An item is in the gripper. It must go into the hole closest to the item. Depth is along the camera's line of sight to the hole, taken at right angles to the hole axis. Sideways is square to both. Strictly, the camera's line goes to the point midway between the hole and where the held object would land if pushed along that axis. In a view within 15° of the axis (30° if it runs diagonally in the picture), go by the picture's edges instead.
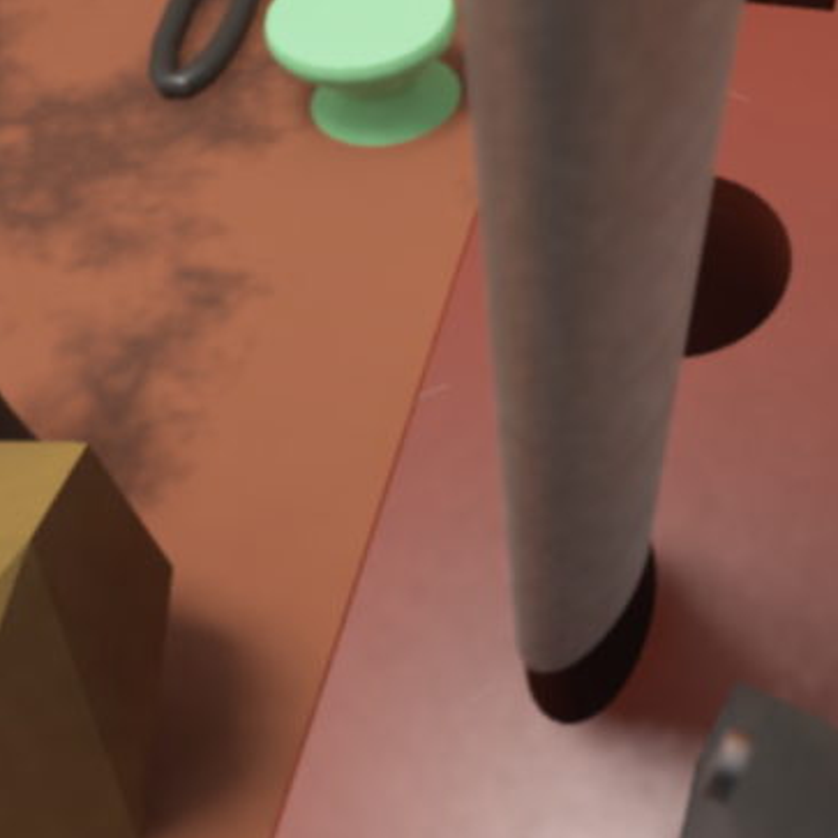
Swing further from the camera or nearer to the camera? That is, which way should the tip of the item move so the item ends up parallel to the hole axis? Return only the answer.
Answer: nearer
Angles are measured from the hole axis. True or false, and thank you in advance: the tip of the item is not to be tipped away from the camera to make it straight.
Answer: True
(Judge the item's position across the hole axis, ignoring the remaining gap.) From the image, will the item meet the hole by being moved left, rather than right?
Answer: Yes
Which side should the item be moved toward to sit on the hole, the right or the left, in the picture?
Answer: left
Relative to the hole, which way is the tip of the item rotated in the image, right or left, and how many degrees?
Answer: Left, 10 degrees
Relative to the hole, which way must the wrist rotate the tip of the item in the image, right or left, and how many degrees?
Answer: Right, 10 degrees
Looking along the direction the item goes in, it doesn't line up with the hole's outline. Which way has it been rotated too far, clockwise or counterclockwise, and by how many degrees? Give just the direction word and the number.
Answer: clockwise 13
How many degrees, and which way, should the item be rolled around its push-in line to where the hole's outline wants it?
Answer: 13° counterclockwise.
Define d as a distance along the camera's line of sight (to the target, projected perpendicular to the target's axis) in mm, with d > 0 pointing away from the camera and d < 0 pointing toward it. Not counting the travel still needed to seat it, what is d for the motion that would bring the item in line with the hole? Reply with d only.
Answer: 1.3
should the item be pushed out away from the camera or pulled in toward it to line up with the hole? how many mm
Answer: pushed out away from the camera, 1.3 mm
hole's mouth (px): x=591, y=612
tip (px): x=584, y=573
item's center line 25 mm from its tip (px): x=591, y=455
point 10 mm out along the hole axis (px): x=572, y=573
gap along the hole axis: 11.6 mm
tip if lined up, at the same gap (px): x=569, y=566
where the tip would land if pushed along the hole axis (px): x=605, y=618
